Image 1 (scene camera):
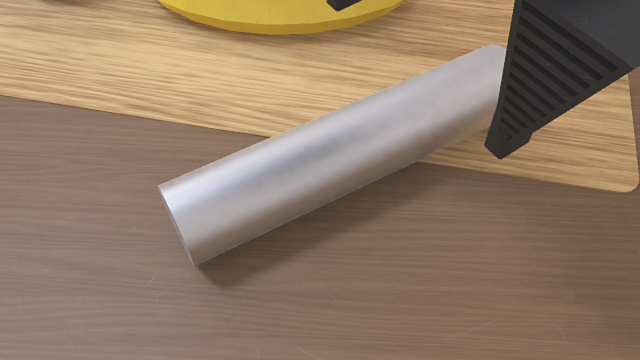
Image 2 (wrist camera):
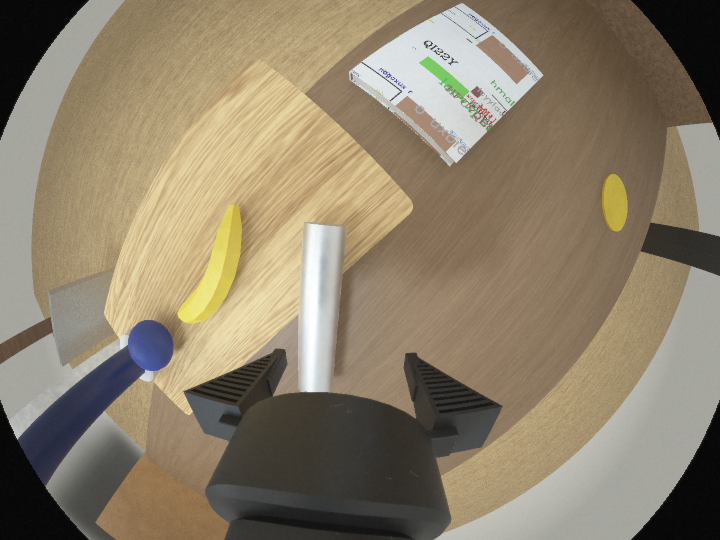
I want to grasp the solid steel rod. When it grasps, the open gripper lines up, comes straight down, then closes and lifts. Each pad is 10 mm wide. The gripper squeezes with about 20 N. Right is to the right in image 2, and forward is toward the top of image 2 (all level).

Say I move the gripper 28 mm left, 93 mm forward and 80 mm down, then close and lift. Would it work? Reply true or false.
false

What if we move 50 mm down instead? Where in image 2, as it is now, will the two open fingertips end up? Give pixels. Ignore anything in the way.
(303, 324) and (395, 327)

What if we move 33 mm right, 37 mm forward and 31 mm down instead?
(338, 291) and (444, 292)
